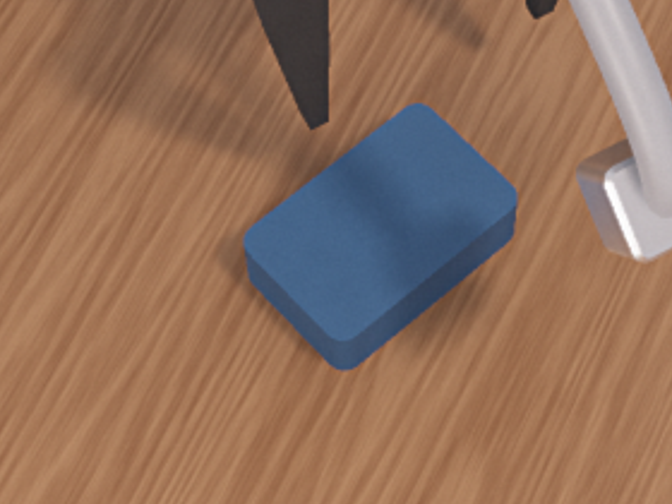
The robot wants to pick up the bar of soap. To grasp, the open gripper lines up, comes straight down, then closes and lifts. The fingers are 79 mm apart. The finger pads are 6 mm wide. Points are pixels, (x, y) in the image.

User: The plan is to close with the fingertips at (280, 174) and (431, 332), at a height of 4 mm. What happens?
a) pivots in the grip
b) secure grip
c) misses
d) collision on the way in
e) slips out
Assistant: b
